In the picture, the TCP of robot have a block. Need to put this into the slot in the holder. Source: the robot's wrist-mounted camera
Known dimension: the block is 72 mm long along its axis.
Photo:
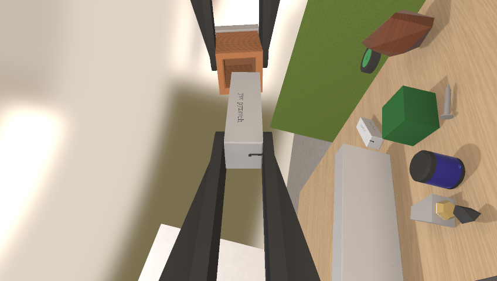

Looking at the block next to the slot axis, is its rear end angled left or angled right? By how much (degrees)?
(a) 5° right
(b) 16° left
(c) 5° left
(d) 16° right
c

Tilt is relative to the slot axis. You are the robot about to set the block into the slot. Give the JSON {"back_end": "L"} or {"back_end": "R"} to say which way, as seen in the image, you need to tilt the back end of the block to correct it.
{"back_end": "R"}
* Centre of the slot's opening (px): (240, 74)
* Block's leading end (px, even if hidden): (245, 84)
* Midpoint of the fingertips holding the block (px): (244, 139)
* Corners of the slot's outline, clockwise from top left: (223, 60), (255, 58), (256, 87), (225, 88)
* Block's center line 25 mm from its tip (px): (245, 104)
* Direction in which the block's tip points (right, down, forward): [0.01, -0.67, 0.74]
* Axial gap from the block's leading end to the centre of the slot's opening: 16 mm
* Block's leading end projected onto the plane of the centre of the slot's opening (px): (244, 73)
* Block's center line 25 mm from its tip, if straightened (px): (248, 104)
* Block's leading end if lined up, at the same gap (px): (241, 85)
